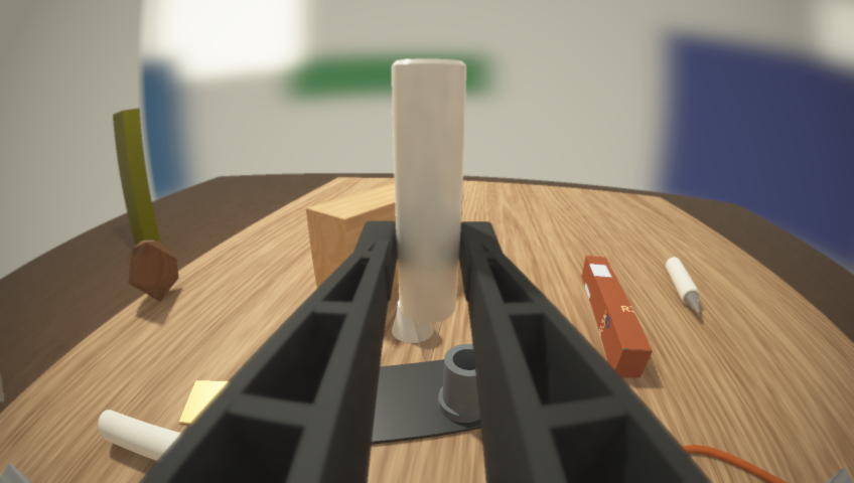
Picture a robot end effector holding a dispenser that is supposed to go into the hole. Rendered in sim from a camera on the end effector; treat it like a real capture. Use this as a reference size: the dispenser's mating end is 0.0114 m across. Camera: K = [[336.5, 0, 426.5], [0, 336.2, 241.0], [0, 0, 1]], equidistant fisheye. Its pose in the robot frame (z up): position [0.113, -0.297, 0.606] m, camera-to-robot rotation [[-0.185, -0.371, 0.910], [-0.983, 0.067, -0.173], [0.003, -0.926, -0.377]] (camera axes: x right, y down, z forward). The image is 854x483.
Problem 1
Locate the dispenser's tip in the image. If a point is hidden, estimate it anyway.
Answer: (427, 360)
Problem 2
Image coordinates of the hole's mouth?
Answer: (468, 359)
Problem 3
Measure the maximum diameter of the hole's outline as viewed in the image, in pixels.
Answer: 32 px
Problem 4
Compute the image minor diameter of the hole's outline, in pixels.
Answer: 21 px
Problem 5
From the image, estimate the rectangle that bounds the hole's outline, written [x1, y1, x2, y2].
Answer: [452, 349, 484, 370]
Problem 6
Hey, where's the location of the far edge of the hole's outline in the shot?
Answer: (468, 348)
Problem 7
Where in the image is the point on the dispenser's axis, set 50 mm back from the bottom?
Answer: (428, 229)
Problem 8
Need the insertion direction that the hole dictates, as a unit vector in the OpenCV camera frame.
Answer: [0.00, 0.93, 0.38]
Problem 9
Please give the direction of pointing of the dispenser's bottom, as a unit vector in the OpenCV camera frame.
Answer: [0.00, 0.89, 0.46]
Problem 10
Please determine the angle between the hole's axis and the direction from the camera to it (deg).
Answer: 48°
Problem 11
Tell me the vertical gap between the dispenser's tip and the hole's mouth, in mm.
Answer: 20.0 mm
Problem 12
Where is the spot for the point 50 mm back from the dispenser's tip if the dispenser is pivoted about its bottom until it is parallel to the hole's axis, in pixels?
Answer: (428, 222)
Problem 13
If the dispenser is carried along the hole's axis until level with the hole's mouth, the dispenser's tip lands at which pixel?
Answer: (427, 397)
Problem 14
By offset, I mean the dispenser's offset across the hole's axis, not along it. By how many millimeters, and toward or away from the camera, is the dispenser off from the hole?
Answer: 23.9 mm toward the camera.
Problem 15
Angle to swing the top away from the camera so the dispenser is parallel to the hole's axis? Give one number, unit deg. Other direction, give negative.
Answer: 5
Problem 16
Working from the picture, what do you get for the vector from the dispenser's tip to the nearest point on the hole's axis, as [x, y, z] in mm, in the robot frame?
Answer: [18.6, -21.8, 0.0]
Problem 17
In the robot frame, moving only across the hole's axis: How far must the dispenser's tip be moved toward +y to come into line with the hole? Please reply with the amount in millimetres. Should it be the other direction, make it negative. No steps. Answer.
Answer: -21.8
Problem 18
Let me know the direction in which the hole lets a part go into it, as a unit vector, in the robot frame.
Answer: [0.00, 0.00, -1.00]
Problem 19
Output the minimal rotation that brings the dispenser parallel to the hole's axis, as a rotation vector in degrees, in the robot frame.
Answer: [1, 5, 0]
